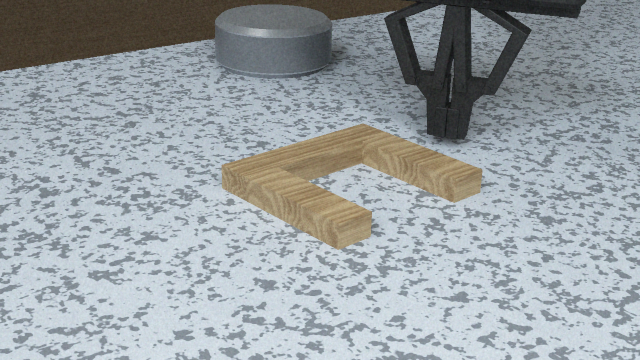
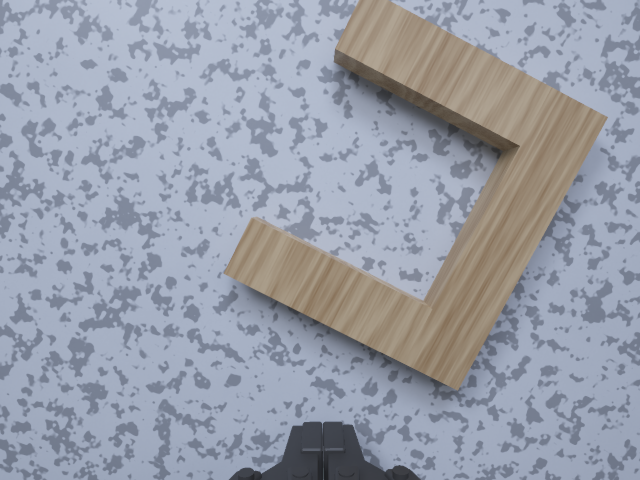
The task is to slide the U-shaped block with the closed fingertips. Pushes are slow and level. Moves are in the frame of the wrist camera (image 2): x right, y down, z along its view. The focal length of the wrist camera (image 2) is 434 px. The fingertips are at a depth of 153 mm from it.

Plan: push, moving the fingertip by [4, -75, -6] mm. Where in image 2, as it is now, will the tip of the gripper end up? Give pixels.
[334, 225]

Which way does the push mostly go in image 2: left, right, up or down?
up

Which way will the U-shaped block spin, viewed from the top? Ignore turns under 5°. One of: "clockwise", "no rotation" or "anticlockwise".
clockwise

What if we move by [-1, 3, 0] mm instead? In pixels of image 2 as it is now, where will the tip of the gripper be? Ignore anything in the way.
[319, 448]

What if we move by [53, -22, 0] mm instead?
[475, 376]

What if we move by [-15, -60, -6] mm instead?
[279, 268]
